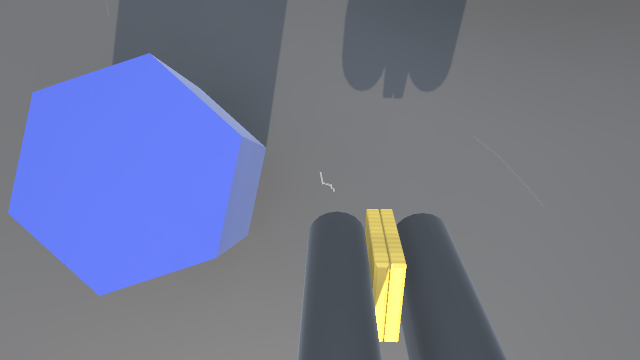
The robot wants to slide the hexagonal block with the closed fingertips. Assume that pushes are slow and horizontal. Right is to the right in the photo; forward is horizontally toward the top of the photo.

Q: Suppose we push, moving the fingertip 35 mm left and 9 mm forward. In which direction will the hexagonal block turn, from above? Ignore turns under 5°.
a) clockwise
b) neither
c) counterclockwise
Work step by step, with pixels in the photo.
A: The push goes from (376, 243) to (203, 197).
In the photo, it goes mostly left.
The center of mass is at (157, 175). Projected to the push's height, it's at (139, 175).
The push's line passes through the center of mass.
Pushing left, through the center of mass, slides it with almost no turn.
Answer: b
